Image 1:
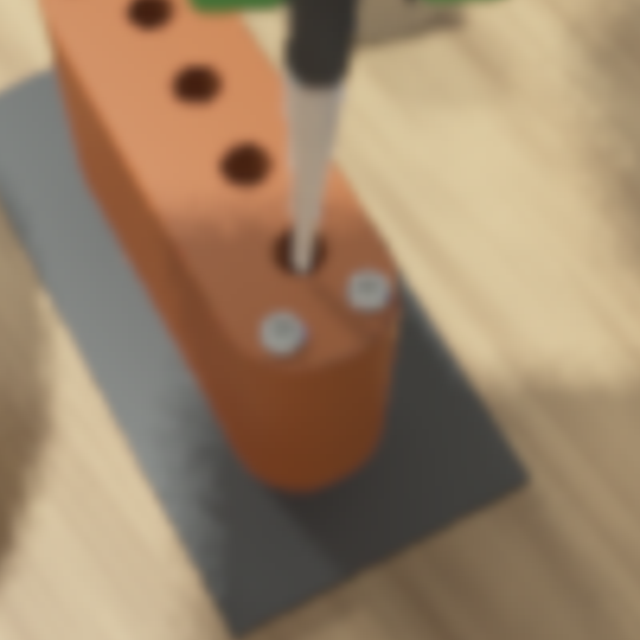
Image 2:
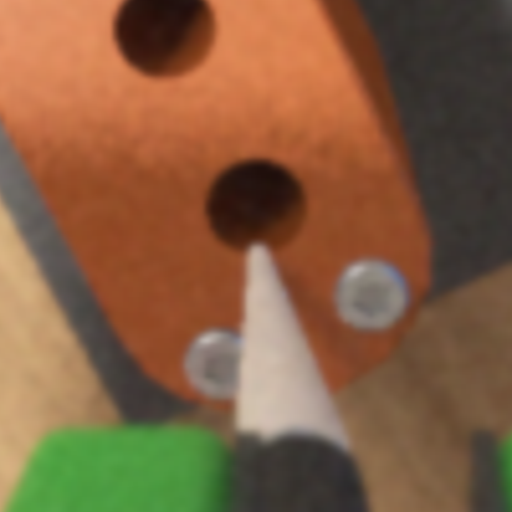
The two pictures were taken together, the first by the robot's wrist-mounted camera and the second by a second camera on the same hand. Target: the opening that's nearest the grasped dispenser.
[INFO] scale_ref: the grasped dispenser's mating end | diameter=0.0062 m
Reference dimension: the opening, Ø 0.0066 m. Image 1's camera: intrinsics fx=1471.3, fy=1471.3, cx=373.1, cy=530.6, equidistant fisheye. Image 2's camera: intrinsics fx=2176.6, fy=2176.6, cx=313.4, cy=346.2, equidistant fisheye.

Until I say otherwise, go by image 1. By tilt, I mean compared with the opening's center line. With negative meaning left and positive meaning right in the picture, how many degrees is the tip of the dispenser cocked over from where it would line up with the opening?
-2°
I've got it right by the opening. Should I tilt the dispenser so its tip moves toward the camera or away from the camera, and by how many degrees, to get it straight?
Tip away from the camera, 2°
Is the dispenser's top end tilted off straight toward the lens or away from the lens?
Away from the lens, 2 degrees.
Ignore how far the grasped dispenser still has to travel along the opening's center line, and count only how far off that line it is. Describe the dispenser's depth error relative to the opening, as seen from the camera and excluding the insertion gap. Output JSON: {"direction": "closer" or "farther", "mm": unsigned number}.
{"direction": "closer", "mm": 2.8}
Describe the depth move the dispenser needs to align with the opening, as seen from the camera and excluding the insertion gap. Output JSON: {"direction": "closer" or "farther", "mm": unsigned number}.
{"direction": "farther", "mm": 2.8}
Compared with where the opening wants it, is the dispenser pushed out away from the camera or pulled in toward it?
Pulled in
